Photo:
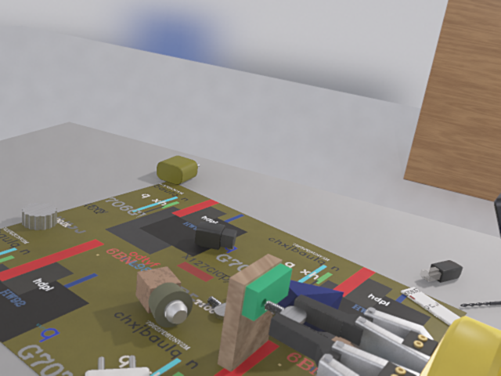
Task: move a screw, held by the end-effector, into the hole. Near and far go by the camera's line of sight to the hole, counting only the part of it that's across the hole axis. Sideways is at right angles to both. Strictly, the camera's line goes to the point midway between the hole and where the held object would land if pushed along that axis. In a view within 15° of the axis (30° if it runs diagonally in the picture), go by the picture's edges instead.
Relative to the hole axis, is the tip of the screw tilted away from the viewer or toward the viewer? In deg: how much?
0.0°

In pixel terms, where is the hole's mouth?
(263, 303)

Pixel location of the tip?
(266, 304)

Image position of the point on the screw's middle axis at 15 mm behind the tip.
(287, 314)

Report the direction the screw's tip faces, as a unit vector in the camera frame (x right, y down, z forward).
[-0.82, -0.31, 0.48]

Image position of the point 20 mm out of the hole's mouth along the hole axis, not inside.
(290, 316)

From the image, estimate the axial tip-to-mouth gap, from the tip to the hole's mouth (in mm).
2.5

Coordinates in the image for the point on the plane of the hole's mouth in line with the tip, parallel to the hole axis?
(263, 303)

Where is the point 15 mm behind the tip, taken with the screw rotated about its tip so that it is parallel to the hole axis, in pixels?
(287, 314)
